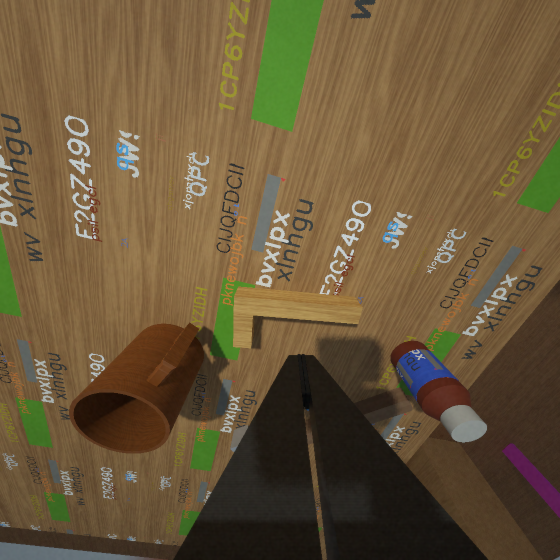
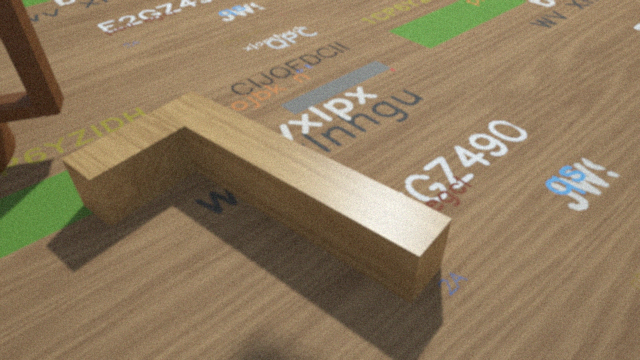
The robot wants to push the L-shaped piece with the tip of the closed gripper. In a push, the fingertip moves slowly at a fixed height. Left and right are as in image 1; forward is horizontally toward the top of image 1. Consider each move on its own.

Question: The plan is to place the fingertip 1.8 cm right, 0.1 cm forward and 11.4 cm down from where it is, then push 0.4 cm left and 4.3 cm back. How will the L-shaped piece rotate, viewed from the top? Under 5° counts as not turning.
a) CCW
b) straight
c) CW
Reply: c

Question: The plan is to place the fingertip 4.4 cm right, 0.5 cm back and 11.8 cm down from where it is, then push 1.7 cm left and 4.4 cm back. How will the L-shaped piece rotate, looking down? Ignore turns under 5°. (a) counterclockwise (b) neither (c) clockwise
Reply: c

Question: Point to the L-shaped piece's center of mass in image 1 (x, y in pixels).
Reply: (283, 310)

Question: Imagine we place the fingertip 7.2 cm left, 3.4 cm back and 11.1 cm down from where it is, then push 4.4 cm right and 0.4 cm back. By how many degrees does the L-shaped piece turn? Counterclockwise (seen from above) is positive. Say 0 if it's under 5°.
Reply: 0

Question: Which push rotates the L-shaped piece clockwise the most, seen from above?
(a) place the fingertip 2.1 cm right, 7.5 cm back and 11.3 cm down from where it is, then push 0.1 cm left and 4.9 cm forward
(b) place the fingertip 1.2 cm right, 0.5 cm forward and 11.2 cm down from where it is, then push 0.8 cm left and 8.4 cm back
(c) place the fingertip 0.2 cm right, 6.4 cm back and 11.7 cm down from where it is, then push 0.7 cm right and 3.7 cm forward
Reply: (b)

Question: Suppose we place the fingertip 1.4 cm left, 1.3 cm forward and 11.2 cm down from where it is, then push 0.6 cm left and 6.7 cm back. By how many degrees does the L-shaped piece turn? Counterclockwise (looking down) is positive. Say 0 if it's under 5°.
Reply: 25
